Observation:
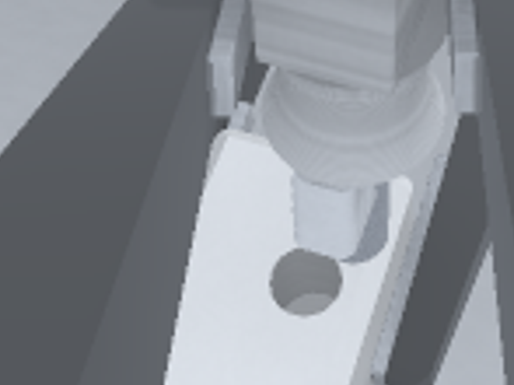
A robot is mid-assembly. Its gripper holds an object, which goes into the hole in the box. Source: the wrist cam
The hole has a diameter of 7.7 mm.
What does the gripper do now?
Swing the object's back end 4 degrees to the left and 5 degrees nearer to the camera, pivoting on its leading end. Move the object 5.6 mm to the left and 0.7 mm nearer to the camera. Then guide it straight in.
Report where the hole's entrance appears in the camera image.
(305, 280)
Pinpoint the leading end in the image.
(353, 233)
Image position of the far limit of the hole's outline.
(301, 247)
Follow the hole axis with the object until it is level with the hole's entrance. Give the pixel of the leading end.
(357, 265)
